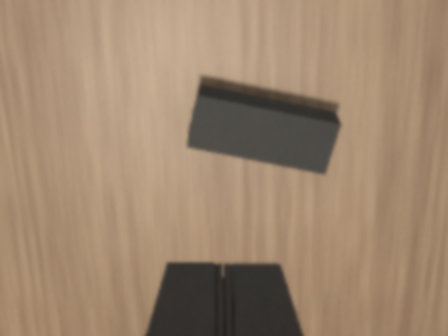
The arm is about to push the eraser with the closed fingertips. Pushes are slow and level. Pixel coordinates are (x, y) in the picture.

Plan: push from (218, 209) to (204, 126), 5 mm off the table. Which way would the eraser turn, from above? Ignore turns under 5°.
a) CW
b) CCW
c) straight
a
